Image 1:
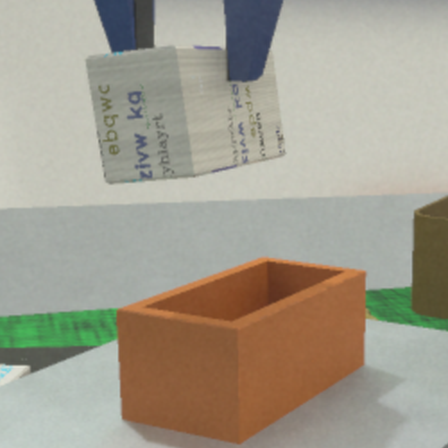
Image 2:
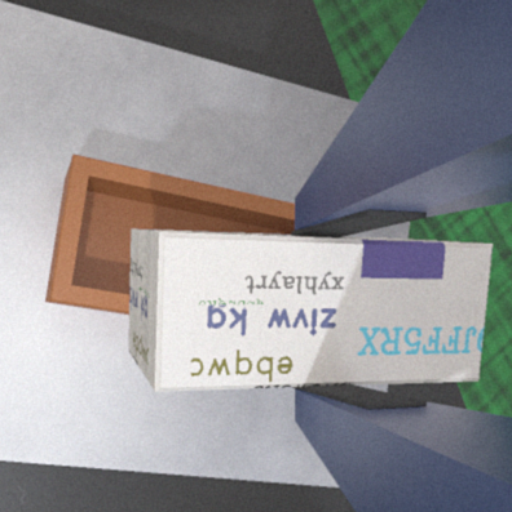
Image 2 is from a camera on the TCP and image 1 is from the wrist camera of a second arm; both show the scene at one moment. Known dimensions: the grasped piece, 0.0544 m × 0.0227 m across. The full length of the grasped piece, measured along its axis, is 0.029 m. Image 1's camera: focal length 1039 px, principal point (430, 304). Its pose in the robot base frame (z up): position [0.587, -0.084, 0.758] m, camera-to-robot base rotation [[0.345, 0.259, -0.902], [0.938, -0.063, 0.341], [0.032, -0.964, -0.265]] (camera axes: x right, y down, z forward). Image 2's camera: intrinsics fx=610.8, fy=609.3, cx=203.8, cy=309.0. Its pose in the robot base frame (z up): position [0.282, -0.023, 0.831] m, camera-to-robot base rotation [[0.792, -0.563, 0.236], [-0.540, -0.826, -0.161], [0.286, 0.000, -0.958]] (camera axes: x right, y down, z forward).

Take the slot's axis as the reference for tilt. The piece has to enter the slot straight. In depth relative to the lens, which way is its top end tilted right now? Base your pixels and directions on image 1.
Away from the lens
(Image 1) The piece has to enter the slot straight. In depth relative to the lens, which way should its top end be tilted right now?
Toward the lens
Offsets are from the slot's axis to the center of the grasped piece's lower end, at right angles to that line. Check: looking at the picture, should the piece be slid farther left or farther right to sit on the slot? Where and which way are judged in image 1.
Farther right
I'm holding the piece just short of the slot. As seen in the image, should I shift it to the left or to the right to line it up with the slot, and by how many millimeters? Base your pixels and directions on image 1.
To the right, 12 mm
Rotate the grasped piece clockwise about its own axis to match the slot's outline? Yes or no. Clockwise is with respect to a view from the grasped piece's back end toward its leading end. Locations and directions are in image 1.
yes
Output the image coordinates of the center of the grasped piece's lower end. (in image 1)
(203, 169)
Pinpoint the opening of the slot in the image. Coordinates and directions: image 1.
(251, 287)
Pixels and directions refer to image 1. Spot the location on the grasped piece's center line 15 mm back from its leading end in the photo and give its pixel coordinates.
(194, 109)
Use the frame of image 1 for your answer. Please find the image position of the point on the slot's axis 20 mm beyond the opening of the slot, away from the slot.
(250, 212)
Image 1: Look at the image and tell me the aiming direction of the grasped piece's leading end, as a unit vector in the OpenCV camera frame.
[0.10, 0.97, 0.20]
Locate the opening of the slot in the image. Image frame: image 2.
(198, 252)
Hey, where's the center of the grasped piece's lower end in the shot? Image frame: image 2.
(267, 292)
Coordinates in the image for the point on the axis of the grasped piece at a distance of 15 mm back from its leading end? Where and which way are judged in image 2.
(298, 302)
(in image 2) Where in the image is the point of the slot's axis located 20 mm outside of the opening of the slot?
(225, 244)
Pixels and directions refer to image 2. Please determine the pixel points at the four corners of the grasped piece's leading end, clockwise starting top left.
(134, 233), (391, 241), (383, 343), (131, 346)
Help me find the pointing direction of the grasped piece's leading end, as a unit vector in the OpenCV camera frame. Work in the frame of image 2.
[-0.26, -0.14, 0.96]
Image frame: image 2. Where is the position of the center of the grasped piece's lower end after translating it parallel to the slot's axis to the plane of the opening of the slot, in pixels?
(218, 295)
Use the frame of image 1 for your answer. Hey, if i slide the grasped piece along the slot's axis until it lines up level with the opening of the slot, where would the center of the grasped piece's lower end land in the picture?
(206, 288)
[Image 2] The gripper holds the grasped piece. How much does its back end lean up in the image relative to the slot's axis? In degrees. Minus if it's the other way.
-8
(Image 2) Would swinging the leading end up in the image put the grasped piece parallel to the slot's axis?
no
